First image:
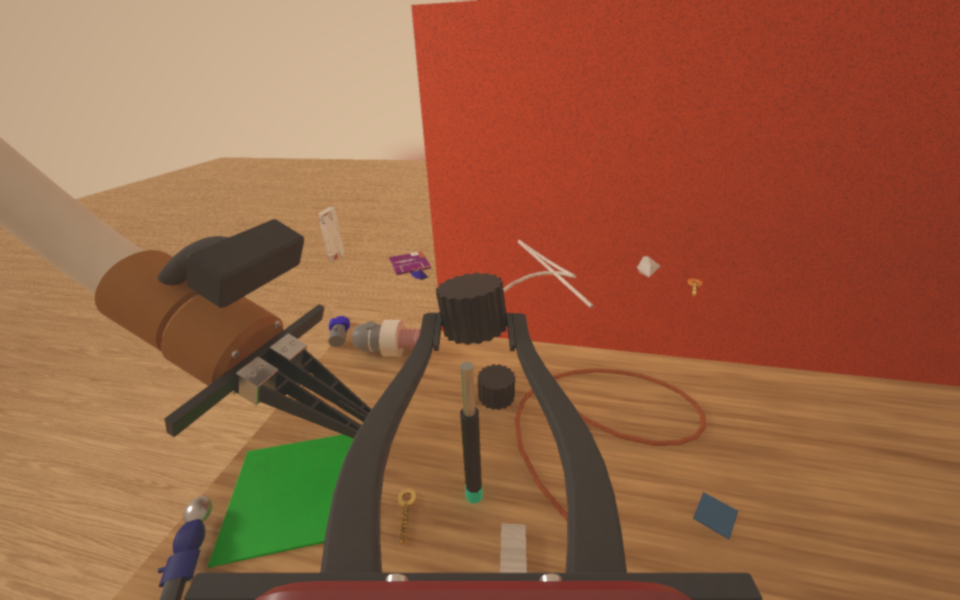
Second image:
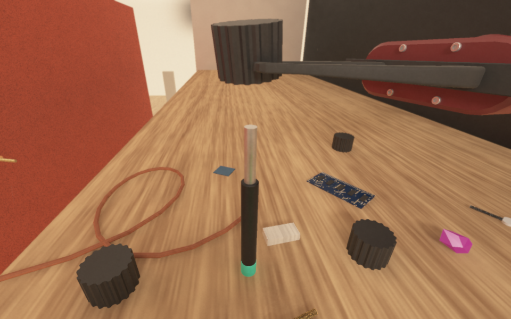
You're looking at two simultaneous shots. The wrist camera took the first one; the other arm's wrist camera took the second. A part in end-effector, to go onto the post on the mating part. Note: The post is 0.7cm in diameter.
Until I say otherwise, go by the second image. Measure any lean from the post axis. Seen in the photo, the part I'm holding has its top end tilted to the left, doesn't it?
Yes

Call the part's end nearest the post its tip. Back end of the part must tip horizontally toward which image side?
Right

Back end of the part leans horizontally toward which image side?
Left

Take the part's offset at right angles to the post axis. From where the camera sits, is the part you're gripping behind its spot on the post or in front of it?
Behind

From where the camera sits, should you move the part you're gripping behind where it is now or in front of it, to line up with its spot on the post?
In front

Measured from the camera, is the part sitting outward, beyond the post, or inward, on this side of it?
Outward

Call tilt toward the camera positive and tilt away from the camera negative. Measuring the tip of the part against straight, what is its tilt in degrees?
-8°

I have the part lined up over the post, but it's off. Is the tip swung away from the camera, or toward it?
Away from the camera.
